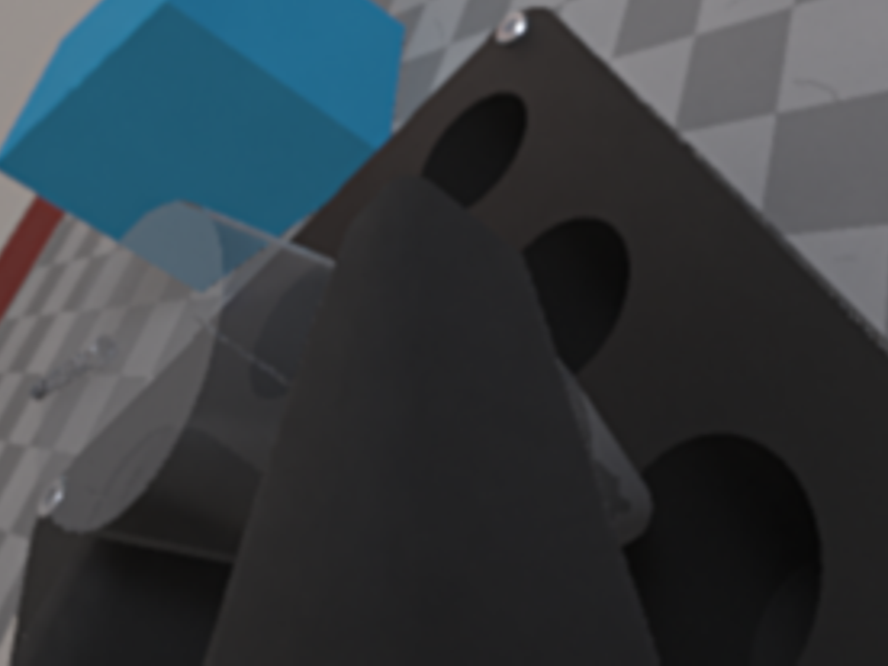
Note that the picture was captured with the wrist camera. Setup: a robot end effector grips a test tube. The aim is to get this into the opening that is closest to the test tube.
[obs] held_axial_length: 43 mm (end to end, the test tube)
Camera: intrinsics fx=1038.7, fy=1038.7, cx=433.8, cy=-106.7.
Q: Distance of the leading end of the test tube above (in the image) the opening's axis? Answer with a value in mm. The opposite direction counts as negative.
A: 0.3
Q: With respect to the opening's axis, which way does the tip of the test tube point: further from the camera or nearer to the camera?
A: further
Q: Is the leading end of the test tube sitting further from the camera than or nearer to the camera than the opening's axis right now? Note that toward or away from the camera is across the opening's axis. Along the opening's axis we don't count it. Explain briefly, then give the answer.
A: Tip at [628, 507], opening at [701, 567]
Gap along the axis ≈ 2.4 mm
Pushed straight in, it lands at [648, 522]
Its miss has a component of 69.0 px further from the camera
Scale that way ≈ 11.86 px/mm
Offset = 69.0 / 11.86 = 5.8 mm
Final answer: further
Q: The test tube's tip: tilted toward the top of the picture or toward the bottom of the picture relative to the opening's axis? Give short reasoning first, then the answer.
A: Tip at [628, 507]
30 mm back along its center line: [314, 410]
If it were straight, that would be at [335, 287]
The difference has a component of 108.6 px toward the bottom of the picture
At about 17.87 px/mm, that's 108.6 / 17.87 = 6.1 mm
Its back end leans asin(6.1 / 30) = 12° that way, so its tip points toward the top of the picture
Final answer: up
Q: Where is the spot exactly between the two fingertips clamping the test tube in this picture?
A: [318, 370]
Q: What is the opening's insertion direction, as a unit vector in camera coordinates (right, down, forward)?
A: [0.68, 0.66, 0.33]
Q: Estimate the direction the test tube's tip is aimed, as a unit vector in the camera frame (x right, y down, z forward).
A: [0.70, 0.49, 0.52]
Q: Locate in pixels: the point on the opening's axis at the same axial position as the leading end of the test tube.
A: [680, 551]
